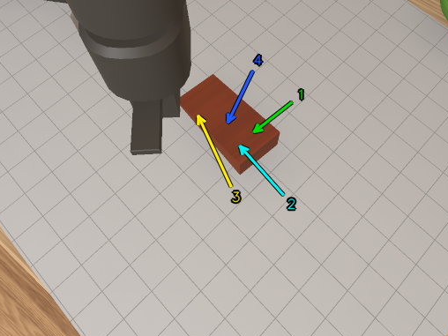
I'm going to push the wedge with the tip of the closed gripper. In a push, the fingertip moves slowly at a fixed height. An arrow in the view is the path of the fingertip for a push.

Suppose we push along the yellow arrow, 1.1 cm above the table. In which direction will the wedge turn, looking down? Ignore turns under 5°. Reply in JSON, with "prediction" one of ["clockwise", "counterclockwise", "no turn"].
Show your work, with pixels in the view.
The push goes from (230, 186) to (198, 116).
In the view, it goes mostly up.
The center of mass is at (234, 127).
The push's line passes left of the center of mass.
Pushing up, left of the center of mass, turns it clockwise.
Answer: {"prediction": "clockwise"}
